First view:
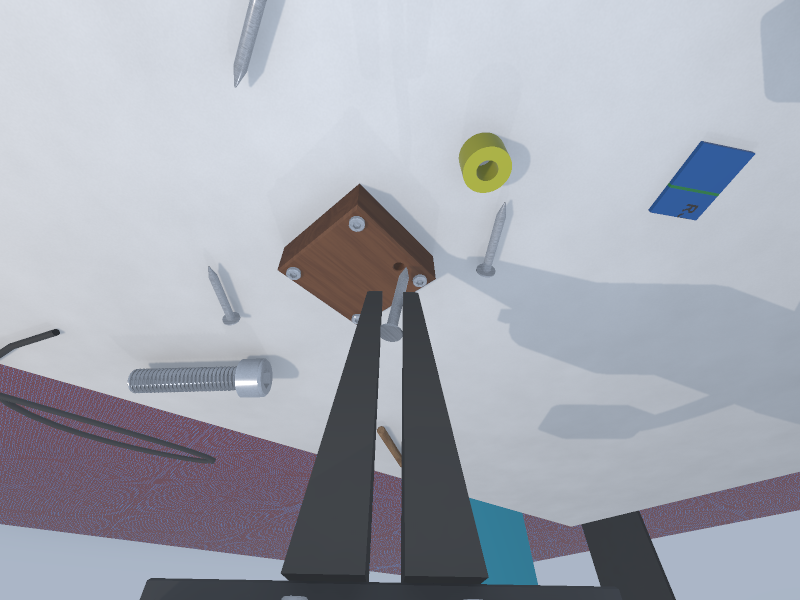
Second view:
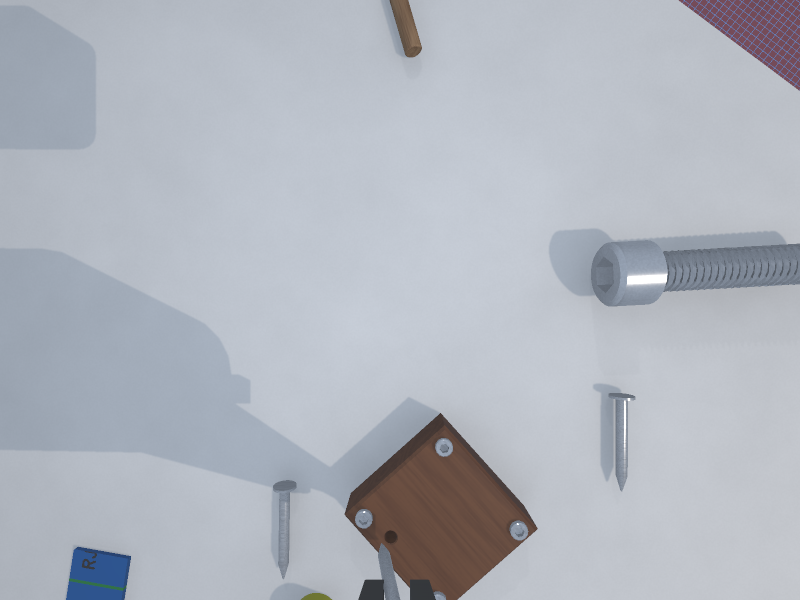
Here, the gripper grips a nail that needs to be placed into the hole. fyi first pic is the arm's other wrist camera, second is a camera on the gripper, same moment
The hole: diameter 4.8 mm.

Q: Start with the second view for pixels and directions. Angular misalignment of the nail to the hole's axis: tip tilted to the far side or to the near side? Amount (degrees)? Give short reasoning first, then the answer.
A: Tip at (381, 543)
20 mm back along its center line: (389, 581)
If it were straight, that would be at (377, 582)
The difference has a component of 1.3 px to the near side
At about 3.09 px/mm, that's 1.3 / 3.09 = 0.4 mm
Its tail end leans asin(0.4 / 20) = 1° that way, so its tip points to the far side
Final answer: 1° to the far side
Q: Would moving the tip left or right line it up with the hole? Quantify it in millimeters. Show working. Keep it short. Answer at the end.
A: Tip at (381, 543), hole at (390, 537)
Gap along the axis ≈ 1.9 mm
Pushed straight in, it lands at (382, 540)
Its miss has a component of 8.2 px left
Scale that way ≈ 2.64 px/mm
Offset = 8.2 / 2.64 = 3.1 mm
Final answer: 3.1 mm right
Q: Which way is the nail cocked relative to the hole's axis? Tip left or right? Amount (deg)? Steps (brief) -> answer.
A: Tip at (381, 543)
20 mm back along its center line: (389, 581)
If it were straight, that would be at (377, 582)
The difference has a component of 11.6 px right
At about 3.11 px/mm, that's 11.6 / 3.11 = 3.7 mm
Its tail end leans asin(3.7 / 20) = 11° that way, so its tip points left
Final answer: 11° left
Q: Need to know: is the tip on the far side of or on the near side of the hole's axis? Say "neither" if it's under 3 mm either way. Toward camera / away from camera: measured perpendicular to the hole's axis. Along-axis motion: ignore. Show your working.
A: The second view: tip at (381, 543), hole at (390, 537)
The first view: tip at (406, 267), hole at (398, 267)
Let g be the gap along the axis, d the offset away from the second view's camera, and s the offset to the right in the second view
s ≈ -3.1 mm
In the second view it looks 2.3 mm out along the axis: 0.52 g + 0.85 d + 0.02 s = 2.3
In the first view it looks 0.3 mm out along the axis: 0.65 g - 0.75 d - 0.1 s = 0.3
Solving: g = 1.9 mm, d = 1.6 mm
Final answer: neither
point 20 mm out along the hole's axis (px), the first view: (399, 298)
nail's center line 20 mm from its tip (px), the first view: (398, 298)
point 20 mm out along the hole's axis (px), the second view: (387, 574)
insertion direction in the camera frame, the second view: [0.02, 0.00, 1.00]
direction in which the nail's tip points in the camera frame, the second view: [-0.16, 0.00, 0.99]
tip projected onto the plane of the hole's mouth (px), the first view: (406, 265)
